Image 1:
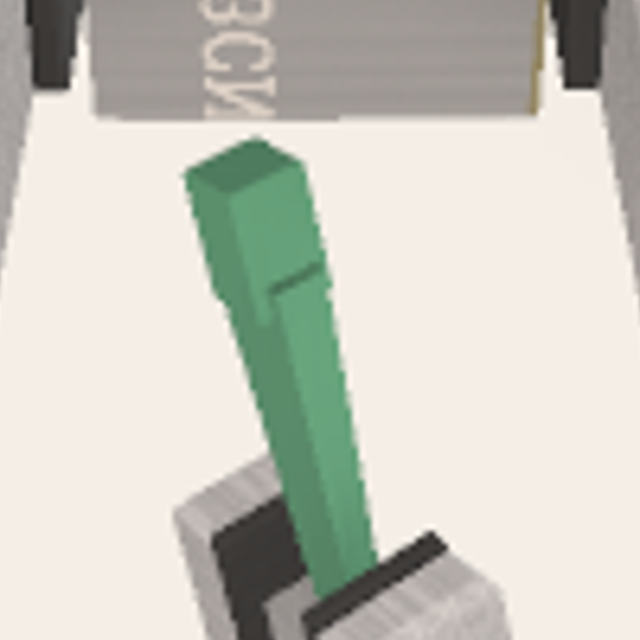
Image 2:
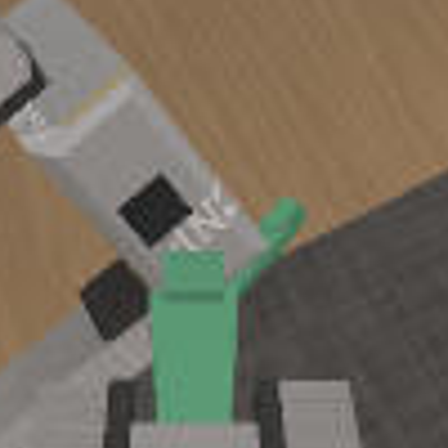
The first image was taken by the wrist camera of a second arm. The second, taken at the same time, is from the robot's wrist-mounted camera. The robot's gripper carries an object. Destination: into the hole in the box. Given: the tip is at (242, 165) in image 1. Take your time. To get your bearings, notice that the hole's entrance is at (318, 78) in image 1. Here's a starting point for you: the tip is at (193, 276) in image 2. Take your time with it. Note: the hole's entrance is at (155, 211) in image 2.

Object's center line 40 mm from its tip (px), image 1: (340, 561)
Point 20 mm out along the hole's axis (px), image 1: (319, 256)
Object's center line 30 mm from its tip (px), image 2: (194, 395)
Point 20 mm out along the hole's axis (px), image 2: (207, 276)
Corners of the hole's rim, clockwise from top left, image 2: (115, 210), (161, 172), (194, 212), (149, 249)
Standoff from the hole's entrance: 8 mm
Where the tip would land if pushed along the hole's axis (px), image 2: (173, 251)
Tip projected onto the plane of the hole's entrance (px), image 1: (239, 90)
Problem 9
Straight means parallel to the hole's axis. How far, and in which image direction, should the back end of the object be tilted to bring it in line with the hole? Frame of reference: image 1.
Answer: 11° to the left
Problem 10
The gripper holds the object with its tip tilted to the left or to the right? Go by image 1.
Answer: The tip is tilted to the left.
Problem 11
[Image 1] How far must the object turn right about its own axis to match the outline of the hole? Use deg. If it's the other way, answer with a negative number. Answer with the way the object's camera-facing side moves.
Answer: -36
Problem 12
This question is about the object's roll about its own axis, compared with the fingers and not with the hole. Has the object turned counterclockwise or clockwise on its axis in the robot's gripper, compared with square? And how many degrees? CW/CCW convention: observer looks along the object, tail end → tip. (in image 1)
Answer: 0 deg
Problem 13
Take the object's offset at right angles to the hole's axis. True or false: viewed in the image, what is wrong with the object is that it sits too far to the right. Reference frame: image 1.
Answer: False
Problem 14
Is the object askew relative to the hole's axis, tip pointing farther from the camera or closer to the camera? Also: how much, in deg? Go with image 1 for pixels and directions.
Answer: Farther, 16 deg
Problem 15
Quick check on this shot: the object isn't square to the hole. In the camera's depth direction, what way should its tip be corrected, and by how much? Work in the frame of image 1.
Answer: Toward the camera, 16°
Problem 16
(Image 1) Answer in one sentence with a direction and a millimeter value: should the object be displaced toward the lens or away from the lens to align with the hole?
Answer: It should be displaced 1 mm away from the lens.
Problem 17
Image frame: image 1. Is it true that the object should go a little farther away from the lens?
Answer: Yes
